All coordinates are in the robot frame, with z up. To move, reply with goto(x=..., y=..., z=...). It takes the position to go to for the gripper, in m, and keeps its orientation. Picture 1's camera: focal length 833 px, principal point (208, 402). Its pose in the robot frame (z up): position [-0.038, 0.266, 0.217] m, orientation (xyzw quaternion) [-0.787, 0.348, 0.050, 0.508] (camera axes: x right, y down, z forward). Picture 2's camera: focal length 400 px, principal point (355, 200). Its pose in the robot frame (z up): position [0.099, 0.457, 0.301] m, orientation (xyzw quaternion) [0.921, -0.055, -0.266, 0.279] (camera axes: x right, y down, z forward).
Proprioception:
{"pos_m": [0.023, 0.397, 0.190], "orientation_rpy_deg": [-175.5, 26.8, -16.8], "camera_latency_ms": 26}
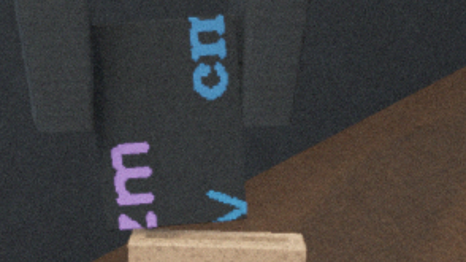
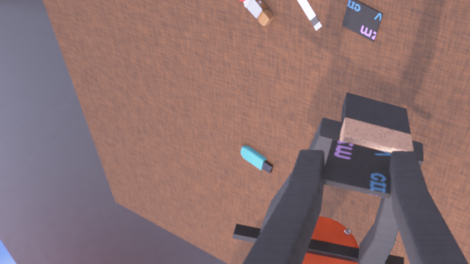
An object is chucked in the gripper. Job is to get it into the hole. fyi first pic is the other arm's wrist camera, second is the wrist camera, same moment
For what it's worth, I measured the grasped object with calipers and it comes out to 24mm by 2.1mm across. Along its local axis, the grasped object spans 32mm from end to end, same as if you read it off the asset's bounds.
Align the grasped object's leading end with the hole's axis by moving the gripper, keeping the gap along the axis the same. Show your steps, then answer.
Now at [0.023, 0.397, 0.190]
Move by [0.004, -0.005, -0.003]
x: 0.023 + 0.004 = 0.027
y: 0.397 - 0.005 = 0.392
z: 0.190 - 0.003 = 0.187
=> goto(x=0.027, y=0.392, z=0.187)
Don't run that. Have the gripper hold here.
goto(x=0.023, y=0.397, z=0.190)
